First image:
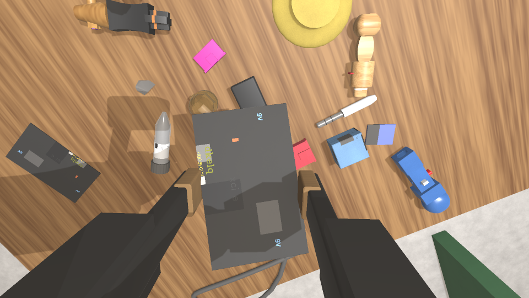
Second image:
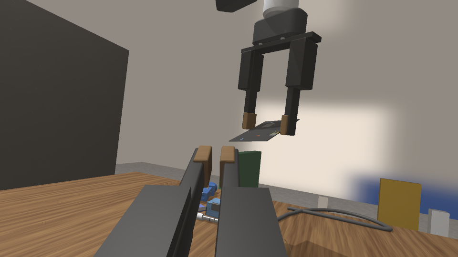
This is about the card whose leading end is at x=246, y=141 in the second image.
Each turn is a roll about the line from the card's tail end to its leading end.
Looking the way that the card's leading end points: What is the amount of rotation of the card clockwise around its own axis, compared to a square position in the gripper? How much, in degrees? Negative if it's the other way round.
+6

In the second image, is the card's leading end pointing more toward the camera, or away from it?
Toward

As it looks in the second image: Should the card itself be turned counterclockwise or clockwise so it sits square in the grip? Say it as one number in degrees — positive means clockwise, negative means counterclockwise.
+6

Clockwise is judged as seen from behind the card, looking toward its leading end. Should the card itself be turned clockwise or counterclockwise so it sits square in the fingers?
Counterclockwise

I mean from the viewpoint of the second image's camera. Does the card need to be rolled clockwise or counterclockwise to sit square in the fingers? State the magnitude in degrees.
Clockwise, 6°
